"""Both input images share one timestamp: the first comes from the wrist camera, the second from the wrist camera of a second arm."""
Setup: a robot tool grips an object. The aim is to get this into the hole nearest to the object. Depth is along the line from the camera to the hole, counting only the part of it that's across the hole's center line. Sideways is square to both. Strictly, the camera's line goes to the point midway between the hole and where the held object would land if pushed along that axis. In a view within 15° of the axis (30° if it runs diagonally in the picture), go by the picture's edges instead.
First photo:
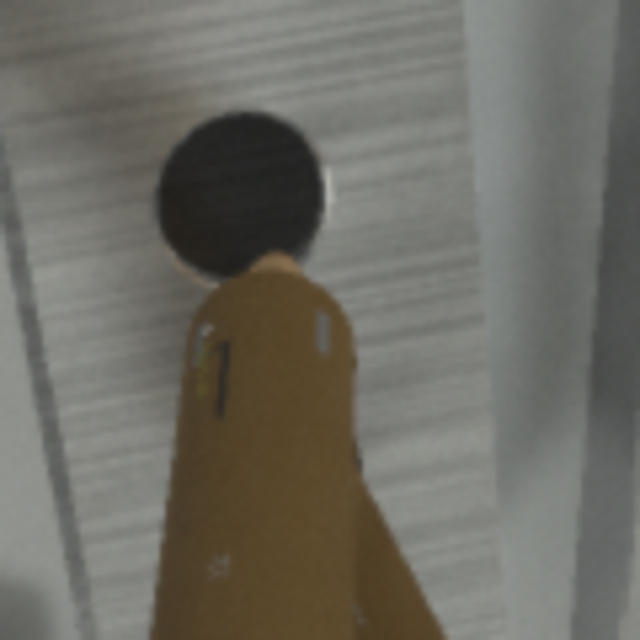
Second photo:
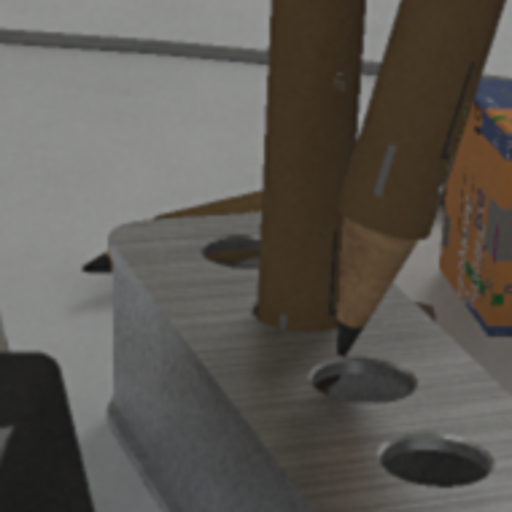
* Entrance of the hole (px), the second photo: [363, 379]
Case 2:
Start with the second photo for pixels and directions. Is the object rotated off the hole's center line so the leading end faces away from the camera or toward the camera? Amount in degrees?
Toward, 4 degrees
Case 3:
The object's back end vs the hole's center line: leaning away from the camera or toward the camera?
Away
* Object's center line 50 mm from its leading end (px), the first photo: [259, 530]
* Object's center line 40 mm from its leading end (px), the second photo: [427, 83]
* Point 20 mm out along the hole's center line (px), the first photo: [293, 296]
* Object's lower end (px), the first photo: [277, 253]
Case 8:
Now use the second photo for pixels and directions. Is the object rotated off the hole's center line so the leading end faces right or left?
Left
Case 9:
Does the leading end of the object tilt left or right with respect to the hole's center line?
Left
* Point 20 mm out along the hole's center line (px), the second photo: [373, 244]
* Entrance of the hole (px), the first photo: [243, 203]
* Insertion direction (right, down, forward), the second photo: [-0.12, 0.90, 0.43]
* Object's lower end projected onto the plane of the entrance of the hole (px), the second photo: [340, 370]
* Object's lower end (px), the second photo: [341, 354]
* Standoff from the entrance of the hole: 2 mm
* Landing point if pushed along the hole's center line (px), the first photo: [272, 242]
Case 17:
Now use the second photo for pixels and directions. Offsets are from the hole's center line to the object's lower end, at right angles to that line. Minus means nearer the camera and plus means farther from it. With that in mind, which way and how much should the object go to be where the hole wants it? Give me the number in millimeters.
-3 mm
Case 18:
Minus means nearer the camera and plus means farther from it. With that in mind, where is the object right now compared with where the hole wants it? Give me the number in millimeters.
+3 mm
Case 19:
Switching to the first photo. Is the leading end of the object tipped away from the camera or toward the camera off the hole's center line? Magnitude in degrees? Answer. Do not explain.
Away, 6 degrees
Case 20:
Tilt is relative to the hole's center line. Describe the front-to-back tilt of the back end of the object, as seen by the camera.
Leaning toward the camera
